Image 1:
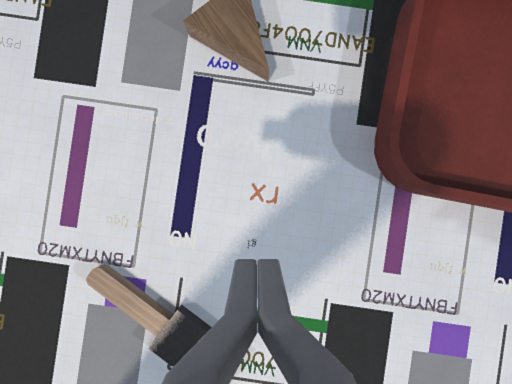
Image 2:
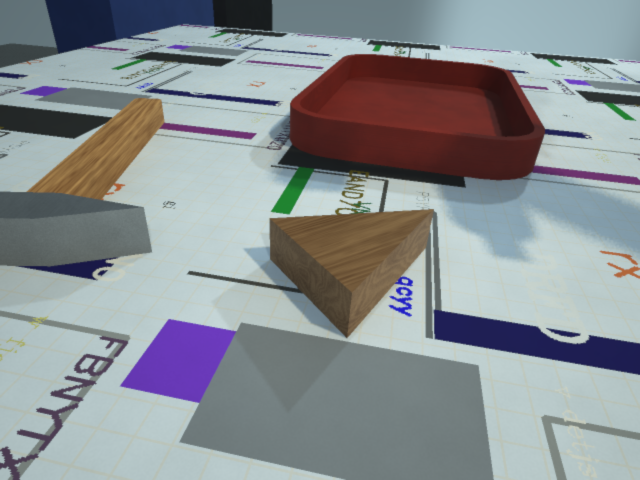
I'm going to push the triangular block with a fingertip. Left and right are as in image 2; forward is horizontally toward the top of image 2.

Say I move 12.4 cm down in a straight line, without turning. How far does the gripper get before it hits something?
All the way
